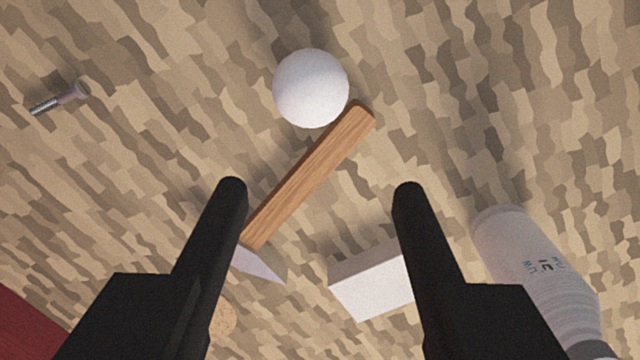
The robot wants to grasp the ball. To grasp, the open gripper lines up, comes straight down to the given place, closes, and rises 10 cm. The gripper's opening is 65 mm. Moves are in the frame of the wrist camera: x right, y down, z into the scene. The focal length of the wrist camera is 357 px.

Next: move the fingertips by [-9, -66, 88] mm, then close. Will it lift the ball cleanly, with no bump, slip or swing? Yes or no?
No
